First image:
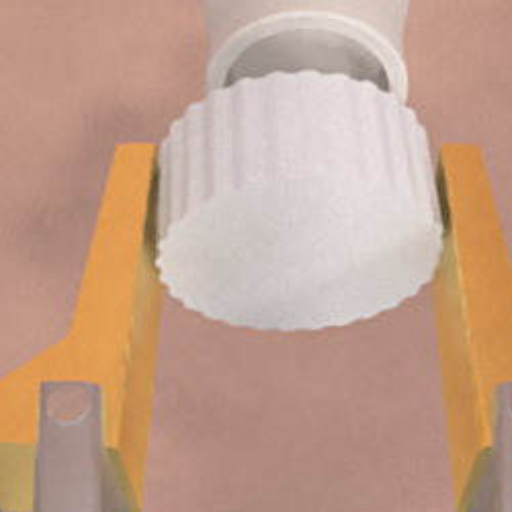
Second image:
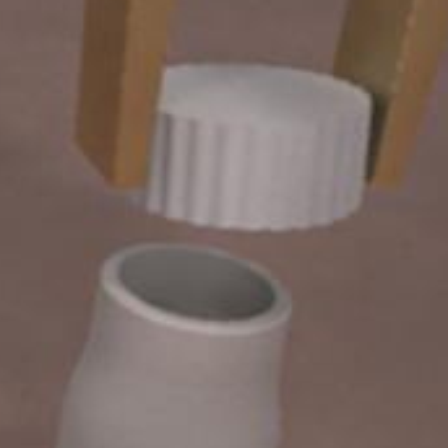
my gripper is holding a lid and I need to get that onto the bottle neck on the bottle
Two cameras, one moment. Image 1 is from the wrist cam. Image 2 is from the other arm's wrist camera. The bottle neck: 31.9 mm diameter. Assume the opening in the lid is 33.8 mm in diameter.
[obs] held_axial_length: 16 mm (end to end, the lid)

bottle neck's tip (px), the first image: (306, 94)
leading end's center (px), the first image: (293, 163)
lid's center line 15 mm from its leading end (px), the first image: (301, 254)
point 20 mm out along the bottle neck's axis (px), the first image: (307, 187)
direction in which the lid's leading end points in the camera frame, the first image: [-0.06, -0.84, 0.54]
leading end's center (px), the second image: (237, 189)
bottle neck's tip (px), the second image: (196, 283)
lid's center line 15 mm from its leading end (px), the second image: (244, 99)
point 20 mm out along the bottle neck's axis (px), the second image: (216, 174)
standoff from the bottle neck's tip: 19 mm
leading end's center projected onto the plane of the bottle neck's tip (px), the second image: (216, 294)
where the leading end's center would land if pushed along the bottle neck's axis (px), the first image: (293, 74)
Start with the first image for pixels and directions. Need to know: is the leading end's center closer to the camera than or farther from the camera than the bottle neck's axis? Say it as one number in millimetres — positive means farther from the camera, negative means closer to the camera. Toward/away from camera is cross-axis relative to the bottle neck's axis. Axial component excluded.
-4
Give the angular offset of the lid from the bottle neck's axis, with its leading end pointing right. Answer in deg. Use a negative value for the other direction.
-4
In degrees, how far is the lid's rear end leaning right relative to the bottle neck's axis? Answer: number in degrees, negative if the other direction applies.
4
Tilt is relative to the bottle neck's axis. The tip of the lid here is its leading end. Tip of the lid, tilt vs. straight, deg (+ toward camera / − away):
6°
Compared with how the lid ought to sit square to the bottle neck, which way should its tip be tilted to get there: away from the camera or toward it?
Away from the camera
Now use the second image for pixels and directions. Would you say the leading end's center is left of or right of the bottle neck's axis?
right
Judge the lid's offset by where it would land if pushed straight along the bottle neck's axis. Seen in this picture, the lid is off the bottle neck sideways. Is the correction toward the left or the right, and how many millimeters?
Toward the left, 4 mm
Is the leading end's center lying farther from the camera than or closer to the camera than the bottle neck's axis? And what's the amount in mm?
closer, 3 mm
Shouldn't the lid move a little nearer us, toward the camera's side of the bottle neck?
No
